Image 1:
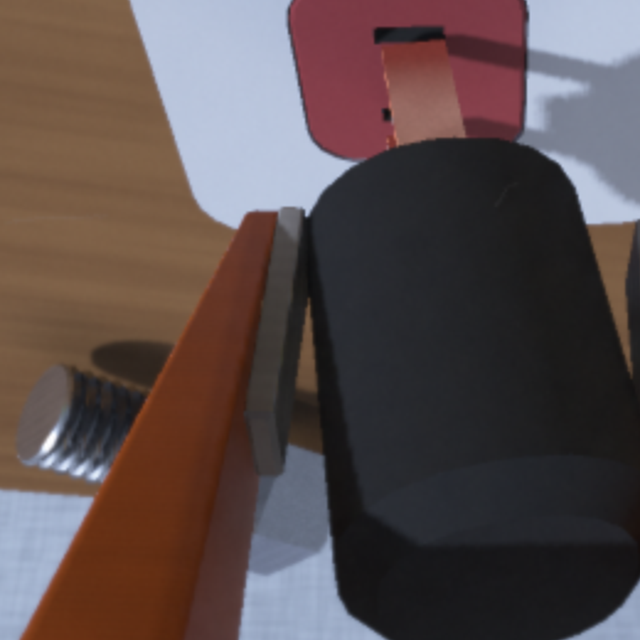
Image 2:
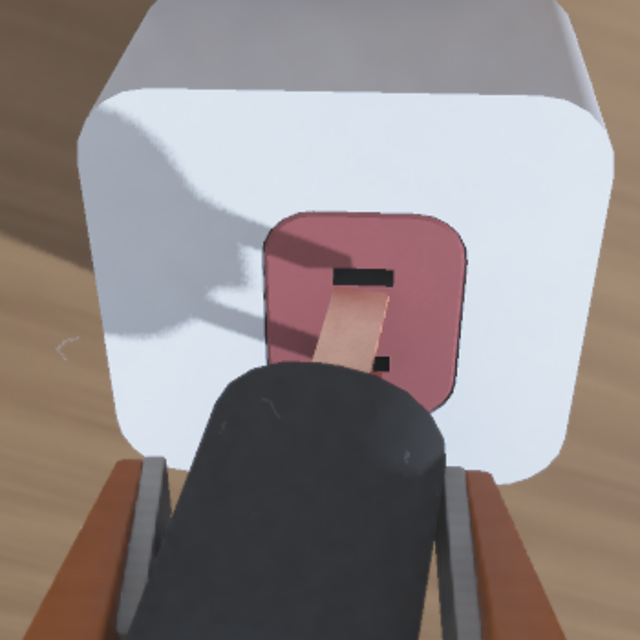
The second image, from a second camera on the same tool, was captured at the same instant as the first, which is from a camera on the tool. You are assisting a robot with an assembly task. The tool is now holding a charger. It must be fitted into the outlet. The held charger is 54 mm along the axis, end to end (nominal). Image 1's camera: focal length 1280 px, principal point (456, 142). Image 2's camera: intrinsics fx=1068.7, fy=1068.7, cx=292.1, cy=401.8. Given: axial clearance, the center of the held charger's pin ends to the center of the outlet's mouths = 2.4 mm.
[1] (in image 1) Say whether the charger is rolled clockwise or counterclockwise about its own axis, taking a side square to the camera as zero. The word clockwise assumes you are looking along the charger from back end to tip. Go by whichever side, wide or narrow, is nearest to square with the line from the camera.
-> Clockwise
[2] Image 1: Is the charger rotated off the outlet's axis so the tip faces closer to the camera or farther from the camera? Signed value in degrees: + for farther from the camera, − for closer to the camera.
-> 7
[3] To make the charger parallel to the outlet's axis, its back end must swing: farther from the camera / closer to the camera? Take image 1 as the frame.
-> Farther
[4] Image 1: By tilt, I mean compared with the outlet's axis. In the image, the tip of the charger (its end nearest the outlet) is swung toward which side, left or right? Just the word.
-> left
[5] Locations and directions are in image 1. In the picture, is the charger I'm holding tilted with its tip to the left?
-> Yes
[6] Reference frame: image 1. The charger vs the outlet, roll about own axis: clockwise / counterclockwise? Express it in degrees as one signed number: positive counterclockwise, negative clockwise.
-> -2
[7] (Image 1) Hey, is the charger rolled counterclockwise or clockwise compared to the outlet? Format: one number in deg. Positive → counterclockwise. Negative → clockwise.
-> -2
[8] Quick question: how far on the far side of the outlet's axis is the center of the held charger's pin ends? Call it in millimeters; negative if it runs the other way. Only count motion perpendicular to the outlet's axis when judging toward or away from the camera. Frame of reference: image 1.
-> -0.1
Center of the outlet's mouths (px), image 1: (412, 75)
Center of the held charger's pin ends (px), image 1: (414, 92)
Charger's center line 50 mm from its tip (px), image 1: (498, 539)
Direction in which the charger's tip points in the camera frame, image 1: [-0.15, -0.71, 0.69]
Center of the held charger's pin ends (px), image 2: (359, 333)
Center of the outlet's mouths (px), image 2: (362, 321)
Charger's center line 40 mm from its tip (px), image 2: (287, 609)
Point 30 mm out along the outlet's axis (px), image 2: (350, 491)
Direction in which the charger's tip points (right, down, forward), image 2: [0.21, -0.70, 0.69]
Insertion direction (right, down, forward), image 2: [0.09, -0.62, 0.78]
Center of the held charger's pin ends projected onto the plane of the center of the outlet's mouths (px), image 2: (360, 322)
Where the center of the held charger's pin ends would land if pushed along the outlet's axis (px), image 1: (414, 74)
